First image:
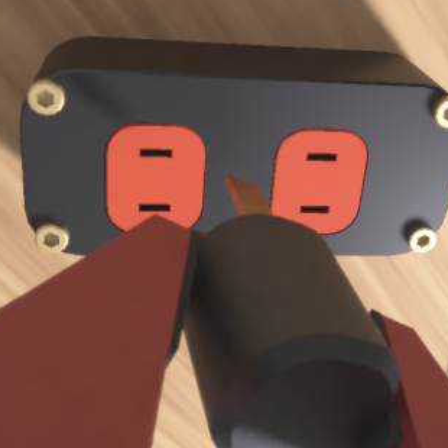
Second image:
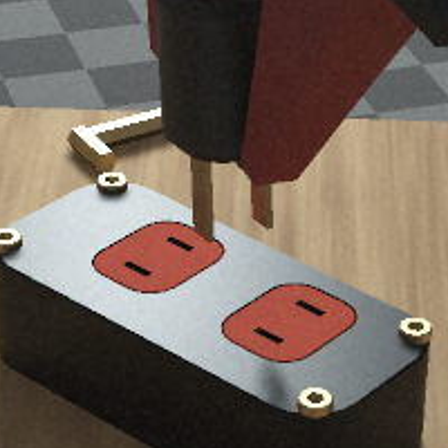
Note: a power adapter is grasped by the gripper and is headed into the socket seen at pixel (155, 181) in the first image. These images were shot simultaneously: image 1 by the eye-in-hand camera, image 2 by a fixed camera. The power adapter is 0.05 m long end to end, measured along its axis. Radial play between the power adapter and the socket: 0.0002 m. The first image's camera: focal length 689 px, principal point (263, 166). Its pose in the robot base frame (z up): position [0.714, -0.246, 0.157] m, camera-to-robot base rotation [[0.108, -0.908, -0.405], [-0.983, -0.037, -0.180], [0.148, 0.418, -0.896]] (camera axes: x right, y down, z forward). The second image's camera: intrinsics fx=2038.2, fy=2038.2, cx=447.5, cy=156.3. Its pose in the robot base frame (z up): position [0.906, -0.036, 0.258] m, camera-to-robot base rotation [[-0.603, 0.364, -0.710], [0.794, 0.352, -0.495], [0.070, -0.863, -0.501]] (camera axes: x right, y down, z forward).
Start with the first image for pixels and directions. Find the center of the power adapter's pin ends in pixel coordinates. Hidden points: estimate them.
(225, 209)

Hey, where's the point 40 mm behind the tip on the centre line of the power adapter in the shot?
(290, 364)

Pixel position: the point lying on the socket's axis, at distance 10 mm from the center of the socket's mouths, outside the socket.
(155, 203)

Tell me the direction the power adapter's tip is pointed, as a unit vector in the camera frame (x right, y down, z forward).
[-0.27, -0.49, 0.83]

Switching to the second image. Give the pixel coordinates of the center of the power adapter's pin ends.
(233, 230)

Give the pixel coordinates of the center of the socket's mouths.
(289, 321)

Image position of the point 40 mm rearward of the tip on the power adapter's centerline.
(226, 36)

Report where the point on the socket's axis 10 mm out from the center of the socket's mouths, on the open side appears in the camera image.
(291, 279)

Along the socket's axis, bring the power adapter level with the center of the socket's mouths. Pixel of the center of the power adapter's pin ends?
(232, 302)

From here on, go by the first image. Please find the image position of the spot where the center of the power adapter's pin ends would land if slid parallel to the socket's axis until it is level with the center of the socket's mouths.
(217, 171)

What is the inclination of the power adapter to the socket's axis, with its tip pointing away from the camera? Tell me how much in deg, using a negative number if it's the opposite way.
-6

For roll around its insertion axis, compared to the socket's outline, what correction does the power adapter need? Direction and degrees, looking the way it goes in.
Counterclockwise 22°

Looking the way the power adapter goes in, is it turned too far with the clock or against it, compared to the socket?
With it

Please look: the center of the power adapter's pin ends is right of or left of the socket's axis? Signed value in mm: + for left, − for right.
-13.1

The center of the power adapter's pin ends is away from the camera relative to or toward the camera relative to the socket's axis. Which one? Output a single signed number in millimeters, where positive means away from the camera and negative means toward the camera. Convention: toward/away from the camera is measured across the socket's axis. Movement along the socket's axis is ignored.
-0.6

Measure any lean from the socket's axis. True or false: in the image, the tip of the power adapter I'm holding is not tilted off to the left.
False

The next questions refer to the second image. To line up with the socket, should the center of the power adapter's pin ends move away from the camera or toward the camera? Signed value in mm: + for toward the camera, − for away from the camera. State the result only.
6.3

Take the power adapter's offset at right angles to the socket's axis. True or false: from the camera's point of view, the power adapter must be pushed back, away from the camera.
False
